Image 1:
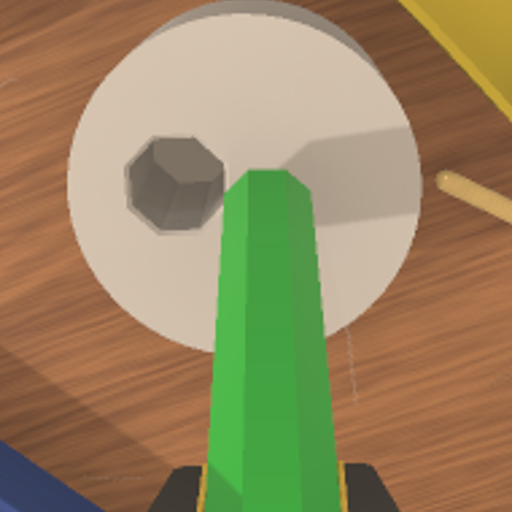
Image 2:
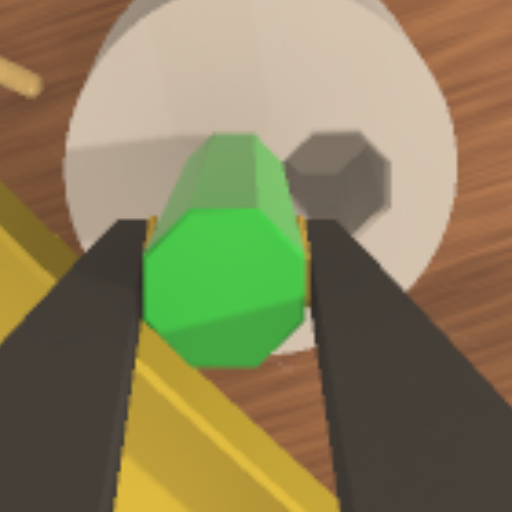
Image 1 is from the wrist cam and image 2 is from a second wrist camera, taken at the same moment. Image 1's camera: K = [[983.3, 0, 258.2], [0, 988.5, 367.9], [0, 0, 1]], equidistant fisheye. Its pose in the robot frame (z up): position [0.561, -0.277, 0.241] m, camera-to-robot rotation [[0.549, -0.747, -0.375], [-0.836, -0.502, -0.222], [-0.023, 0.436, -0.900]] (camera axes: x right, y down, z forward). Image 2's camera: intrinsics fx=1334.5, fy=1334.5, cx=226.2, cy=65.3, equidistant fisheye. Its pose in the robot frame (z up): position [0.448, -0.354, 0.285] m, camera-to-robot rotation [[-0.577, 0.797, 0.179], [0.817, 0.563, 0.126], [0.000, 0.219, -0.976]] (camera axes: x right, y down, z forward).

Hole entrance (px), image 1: (177, 185)
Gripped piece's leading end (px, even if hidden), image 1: (268, 206)
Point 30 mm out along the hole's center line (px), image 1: (161, 227)
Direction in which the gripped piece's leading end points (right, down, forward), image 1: [0.00, -0.60, 0.80]
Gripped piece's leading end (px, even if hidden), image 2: (234, 179)
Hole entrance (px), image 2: (334, 185)
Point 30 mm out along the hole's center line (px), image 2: (347, 236)
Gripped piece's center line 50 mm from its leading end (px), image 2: (230, 215)
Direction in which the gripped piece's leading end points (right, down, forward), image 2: [0.02, -0.03, 1.00]
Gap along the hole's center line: 7 mm
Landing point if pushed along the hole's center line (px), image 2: (233, 169)
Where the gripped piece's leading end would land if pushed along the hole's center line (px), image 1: (268, 198)
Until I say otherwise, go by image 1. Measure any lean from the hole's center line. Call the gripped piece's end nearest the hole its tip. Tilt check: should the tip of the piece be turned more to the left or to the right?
right
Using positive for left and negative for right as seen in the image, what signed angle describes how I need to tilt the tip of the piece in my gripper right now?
-4°
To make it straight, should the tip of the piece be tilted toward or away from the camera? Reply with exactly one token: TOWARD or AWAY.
AWAY
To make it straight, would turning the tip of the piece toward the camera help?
No
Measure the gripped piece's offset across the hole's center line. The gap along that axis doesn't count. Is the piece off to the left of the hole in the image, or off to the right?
It's off to the right.
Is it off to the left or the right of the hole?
right
